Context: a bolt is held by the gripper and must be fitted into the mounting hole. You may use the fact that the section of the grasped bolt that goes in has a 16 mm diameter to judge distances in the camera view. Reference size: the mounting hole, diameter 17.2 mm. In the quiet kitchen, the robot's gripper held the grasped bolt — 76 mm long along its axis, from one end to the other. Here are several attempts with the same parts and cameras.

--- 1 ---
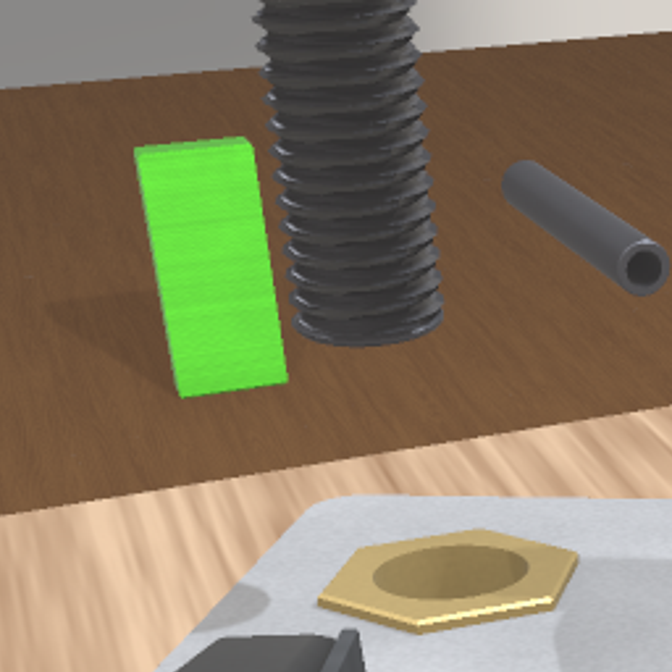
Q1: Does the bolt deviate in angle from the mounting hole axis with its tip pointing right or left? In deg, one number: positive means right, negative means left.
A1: 1
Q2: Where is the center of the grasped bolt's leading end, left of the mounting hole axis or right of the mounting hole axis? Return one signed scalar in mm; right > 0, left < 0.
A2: -6.1
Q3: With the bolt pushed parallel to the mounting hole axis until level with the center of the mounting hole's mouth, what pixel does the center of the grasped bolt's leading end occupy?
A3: (395, 577)

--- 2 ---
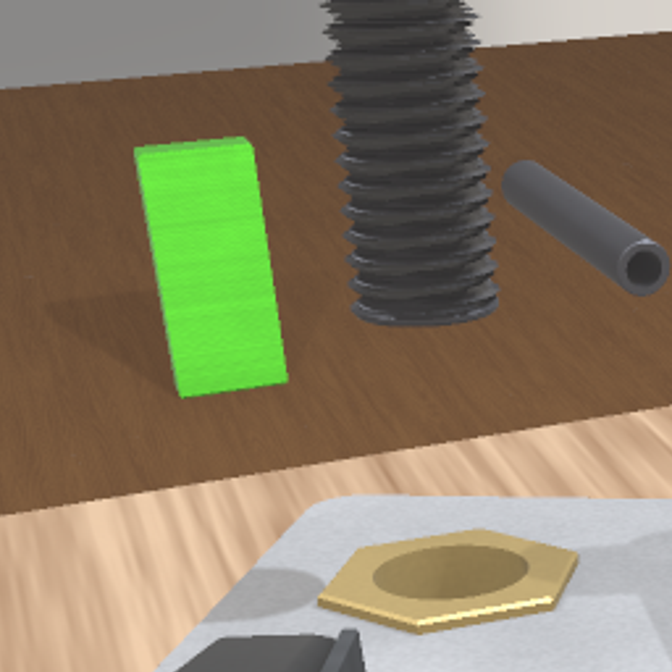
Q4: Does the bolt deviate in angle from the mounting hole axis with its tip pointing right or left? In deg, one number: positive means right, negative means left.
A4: 0
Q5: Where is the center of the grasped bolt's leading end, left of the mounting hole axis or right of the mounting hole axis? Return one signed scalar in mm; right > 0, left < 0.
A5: -0.2
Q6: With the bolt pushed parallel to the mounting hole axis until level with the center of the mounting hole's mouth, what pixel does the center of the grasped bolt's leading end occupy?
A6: (449, 565)

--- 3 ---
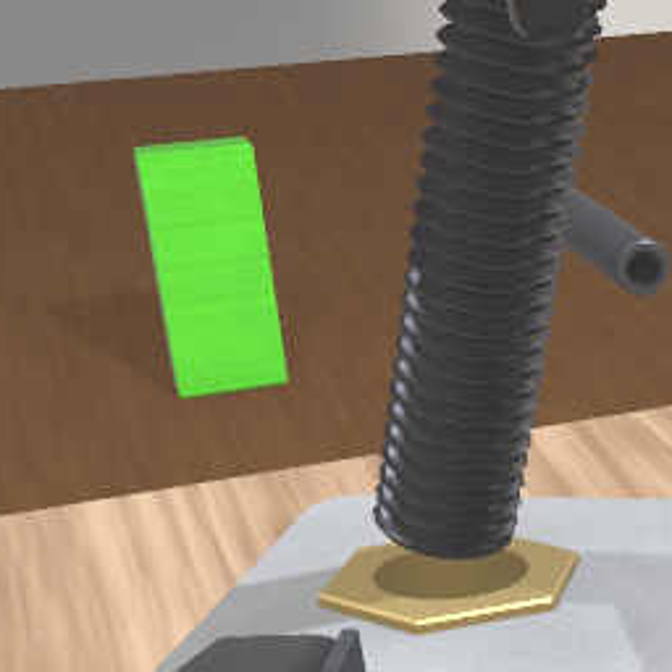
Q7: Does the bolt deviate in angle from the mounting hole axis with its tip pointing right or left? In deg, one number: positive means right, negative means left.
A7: -12
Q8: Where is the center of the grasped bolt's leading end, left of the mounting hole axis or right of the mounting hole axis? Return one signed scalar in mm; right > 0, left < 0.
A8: -0.3
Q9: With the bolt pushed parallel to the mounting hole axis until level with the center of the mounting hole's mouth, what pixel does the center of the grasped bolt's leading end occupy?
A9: (447, 563)

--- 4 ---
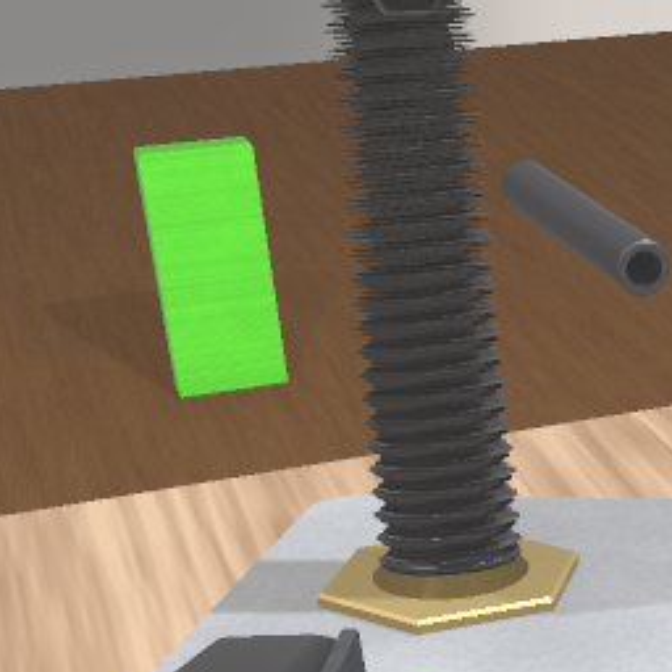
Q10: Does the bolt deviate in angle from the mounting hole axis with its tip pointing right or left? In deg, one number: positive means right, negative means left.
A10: 0
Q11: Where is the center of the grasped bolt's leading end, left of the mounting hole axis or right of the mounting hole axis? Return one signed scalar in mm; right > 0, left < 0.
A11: 0.2
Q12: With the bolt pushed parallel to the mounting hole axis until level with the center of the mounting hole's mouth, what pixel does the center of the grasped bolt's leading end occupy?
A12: (452, 571)

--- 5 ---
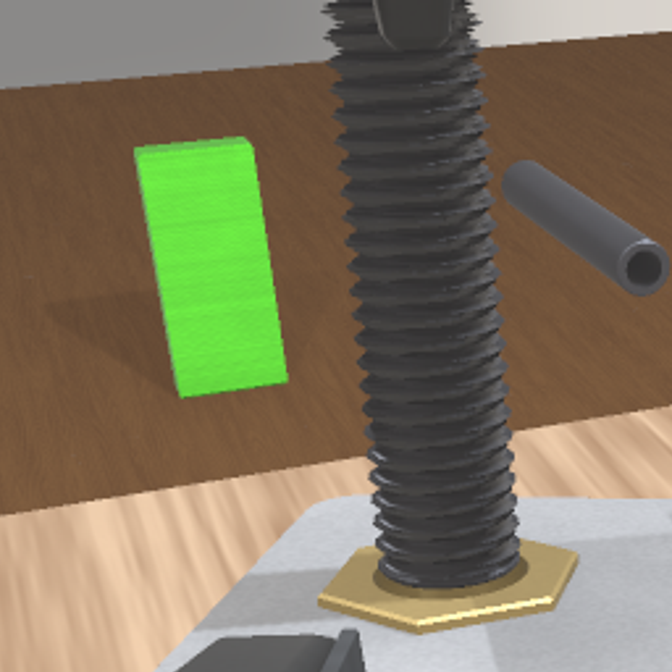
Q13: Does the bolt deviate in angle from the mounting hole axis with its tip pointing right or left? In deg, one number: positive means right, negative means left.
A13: 0
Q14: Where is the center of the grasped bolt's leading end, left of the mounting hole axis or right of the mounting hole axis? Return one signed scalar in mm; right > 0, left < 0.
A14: 0.0
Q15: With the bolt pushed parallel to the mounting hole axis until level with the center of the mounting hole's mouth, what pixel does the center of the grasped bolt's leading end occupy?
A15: (451, 571)

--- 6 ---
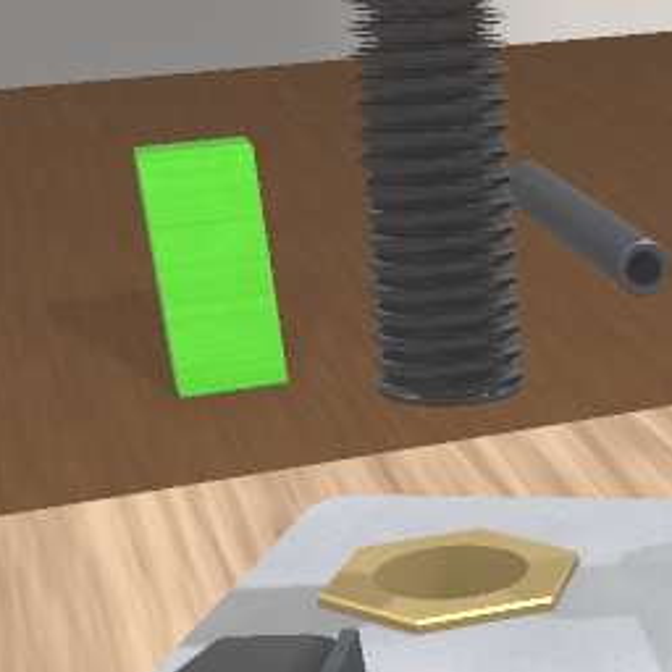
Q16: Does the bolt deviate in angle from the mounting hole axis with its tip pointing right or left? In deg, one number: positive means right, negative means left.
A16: -1
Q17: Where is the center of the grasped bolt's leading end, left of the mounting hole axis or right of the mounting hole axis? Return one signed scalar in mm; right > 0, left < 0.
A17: 1.7
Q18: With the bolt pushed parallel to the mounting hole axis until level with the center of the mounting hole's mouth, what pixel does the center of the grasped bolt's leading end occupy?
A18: (468, 585)

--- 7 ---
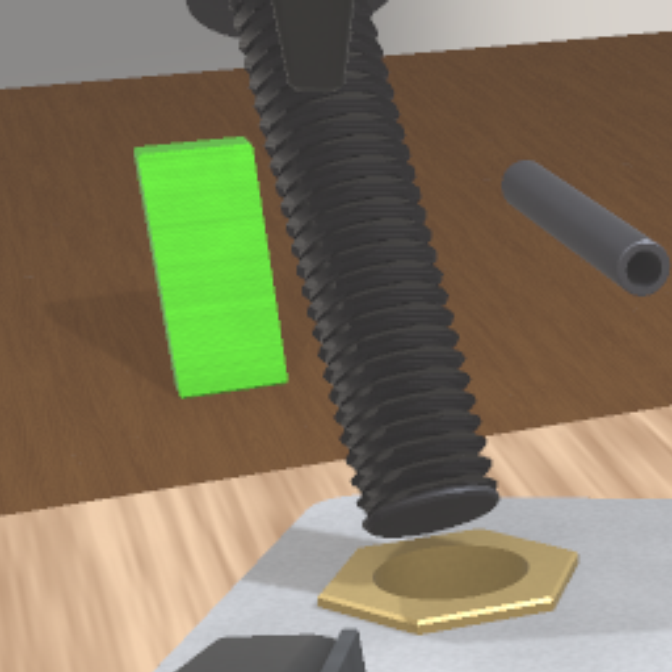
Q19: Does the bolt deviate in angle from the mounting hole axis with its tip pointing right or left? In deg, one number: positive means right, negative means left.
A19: 9
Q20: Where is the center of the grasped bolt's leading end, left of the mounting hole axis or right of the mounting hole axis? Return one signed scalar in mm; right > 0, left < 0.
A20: -1.4
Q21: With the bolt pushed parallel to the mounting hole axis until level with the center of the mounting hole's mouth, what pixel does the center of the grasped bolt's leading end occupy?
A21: (437, 559)

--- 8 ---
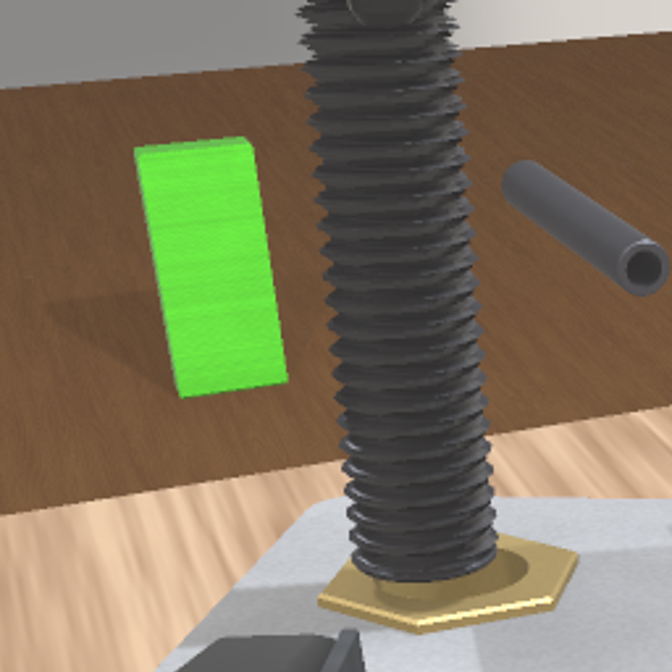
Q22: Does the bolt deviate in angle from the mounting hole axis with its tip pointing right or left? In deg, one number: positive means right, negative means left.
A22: 0
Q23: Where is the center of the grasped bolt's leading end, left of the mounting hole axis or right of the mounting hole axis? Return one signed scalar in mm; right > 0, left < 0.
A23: -2.6
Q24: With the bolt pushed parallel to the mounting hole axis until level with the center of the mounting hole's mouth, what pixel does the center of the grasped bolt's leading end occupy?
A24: (428, 587)
